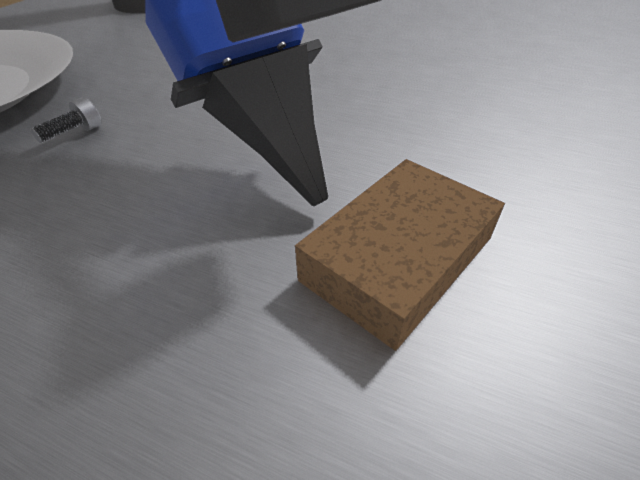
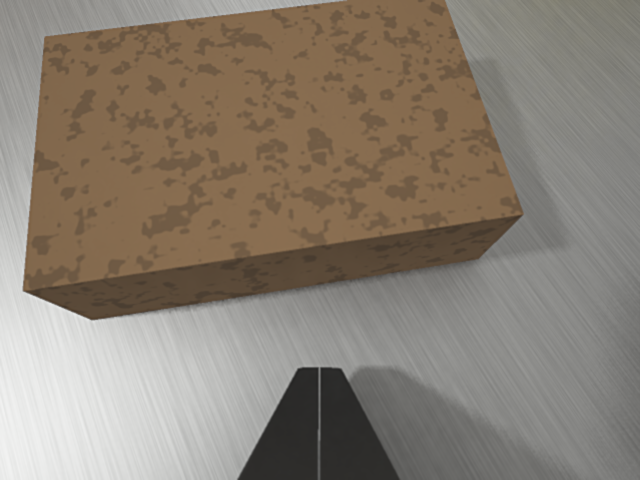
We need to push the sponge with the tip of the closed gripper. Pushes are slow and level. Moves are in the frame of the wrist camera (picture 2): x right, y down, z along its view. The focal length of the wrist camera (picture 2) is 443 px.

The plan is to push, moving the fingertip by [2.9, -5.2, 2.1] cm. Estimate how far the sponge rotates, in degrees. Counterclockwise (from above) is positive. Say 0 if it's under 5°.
27
